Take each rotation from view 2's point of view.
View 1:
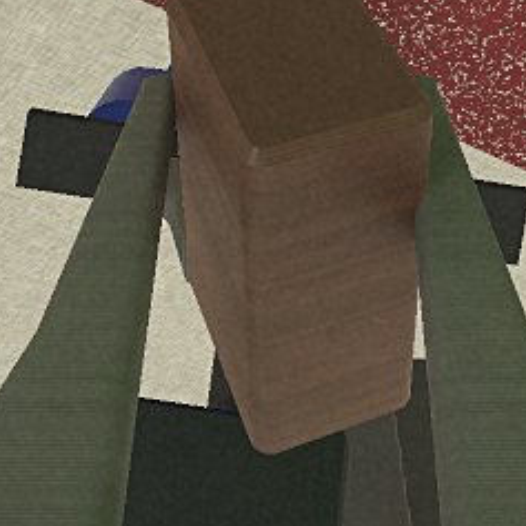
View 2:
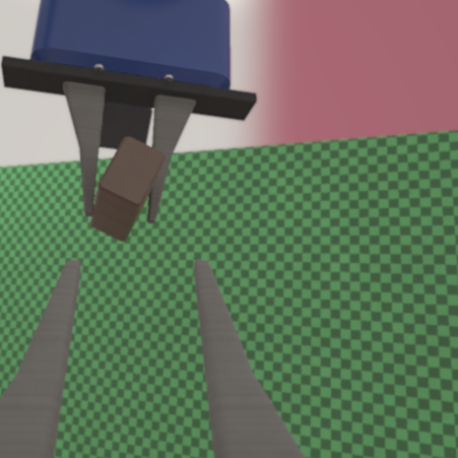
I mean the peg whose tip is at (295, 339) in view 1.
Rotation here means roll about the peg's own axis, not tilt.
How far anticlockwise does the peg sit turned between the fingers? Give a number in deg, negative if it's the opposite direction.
-21
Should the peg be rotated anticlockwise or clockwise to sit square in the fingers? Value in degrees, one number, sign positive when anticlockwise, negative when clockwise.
21
